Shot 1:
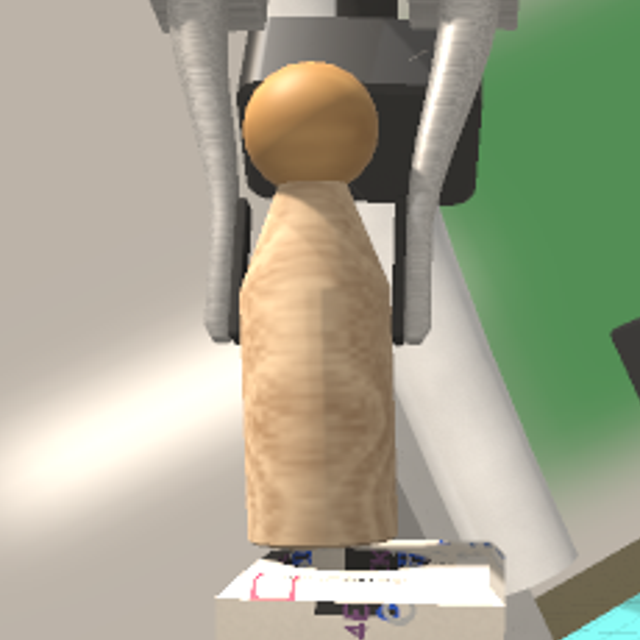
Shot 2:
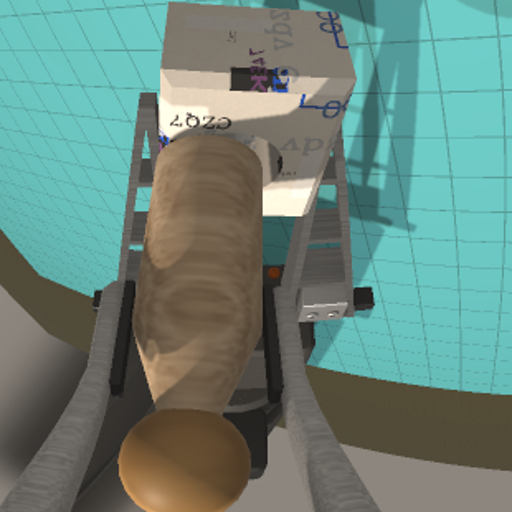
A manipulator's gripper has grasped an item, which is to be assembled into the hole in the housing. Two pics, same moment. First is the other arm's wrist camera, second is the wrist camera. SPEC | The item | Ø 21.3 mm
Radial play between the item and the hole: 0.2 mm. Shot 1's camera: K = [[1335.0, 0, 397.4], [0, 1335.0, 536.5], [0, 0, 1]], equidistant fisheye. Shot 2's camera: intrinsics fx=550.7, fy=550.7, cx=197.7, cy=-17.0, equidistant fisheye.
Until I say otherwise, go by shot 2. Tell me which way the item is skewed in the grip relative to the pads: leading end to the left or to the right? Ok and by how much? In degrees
right, 2.4°

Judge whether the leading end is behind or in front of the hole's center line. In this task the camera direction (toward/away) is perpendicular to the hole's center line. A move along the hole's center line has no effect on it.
in front

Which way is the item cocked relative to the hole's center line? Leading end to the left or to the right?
right

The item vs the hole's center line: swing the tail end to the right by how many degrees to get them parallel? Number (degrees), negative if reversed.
+2.4

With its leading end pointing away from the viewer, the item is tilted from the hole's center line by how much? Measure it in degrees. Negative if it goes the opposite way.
+0.5
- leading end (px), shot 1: (323, 539)
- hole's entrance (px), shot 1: (353, 559)
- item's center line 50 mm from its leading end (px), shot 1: (312, 186)
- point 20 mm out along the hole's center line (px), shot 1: (355, 416)
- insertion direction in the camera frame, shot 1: [-0.01, 0.99, 0.13]
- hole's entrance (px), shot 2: (230, 166)
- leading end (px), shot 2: (209, 166)
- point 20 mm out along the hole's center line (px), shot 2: (231, 250)
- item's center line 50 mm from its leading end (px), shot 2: (189, 414)
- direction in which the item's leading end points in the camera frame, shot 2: [0.07, -0.55, 0.83]
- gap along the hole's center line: 2.4 mm
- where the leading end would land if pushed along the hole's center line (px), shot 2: (209, 157)
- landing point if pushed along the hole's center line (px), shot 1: (323, 556)
